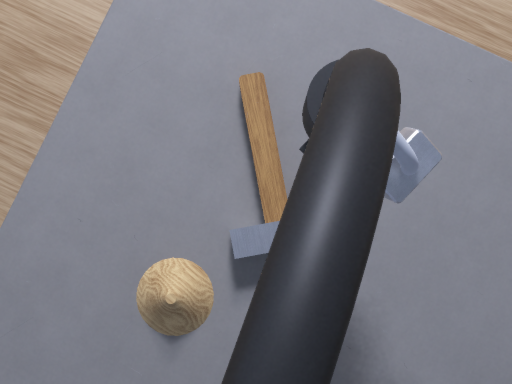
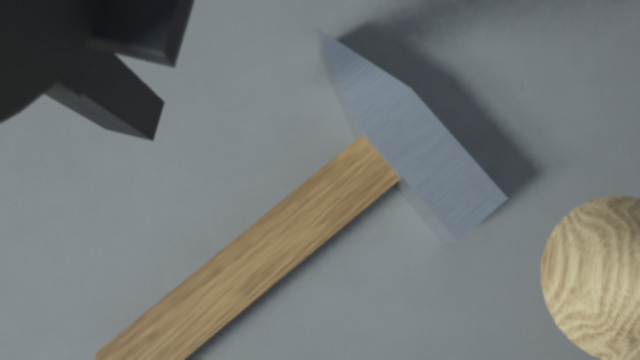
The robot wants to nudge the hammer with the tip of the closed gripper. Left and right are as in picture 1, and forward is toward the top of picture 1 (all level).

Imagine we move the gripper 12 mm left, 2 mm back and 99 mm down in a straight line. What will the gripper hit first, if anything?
The table
